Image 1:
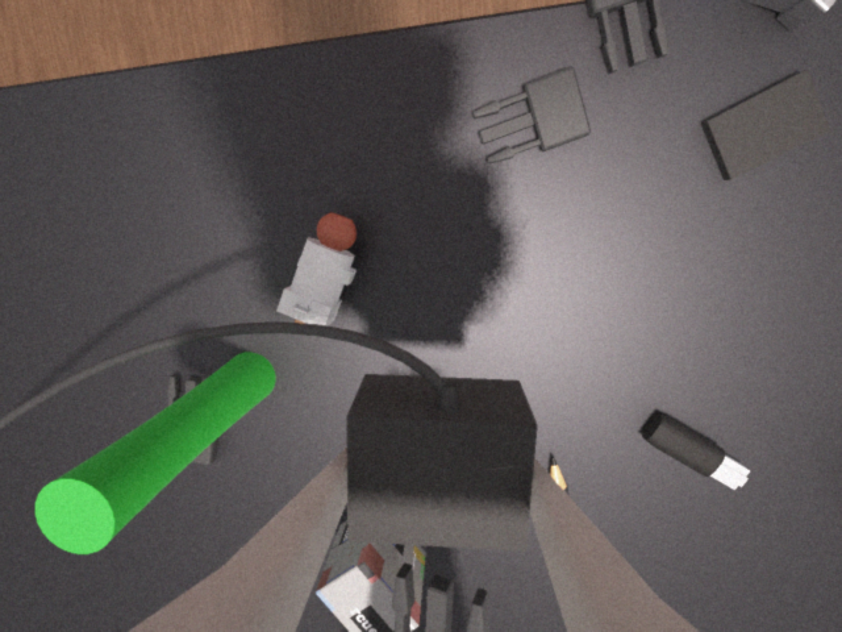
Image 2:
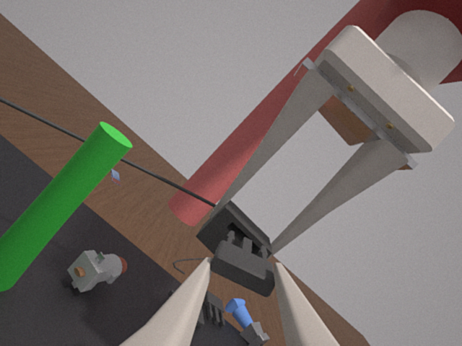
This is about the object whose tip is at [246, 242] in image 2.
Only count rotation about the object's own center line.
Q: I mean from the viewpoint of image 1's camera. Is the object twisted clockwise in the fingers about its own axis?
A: No
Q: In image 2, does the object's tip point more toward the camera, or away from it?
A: Away
